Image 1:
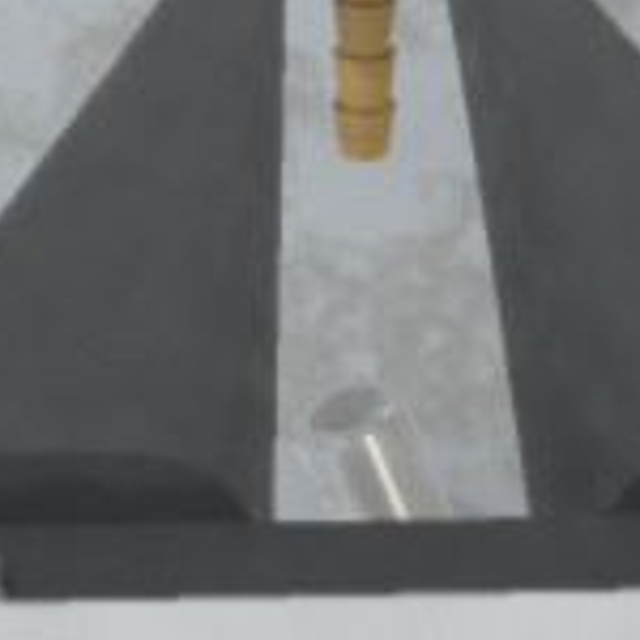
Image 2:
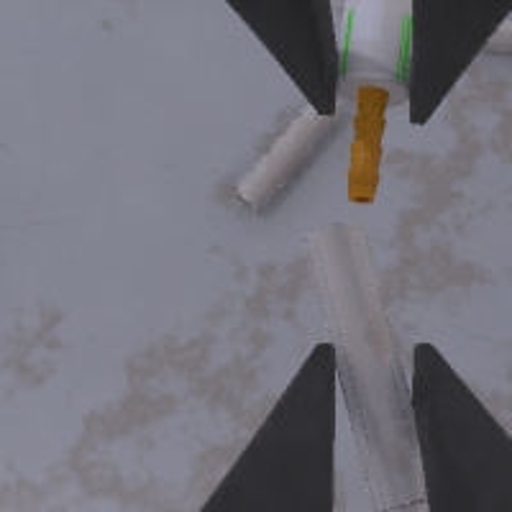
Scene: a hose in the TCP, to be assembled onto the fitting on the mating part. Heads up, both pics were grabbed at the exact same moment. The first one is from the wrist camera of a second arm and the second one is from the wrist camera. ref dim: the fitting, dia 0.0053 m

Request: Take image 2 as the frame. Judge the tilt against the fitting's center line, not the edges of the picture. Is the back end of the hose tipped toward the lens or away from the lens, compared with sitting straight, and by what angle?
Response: Toward the lens, 2°

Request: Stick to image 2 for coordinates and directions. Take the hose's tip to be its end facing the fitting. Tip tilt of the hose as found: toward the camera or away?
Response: As found, the tip is tilted 2° away from the camera.

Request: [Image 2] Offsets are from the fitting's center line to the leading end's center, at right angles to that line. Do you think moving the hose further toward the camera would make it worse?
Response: Yes

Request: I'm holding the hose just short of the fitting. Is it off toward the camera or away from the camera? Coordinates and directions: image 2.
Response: It's off toward the camera.

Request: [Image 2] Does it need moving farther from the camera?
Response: Yes.

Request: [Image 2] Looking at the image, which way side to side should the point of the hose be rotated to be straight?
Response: Right

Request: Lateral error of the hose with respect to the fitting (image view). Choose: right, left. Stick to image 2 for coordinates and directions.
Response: Left
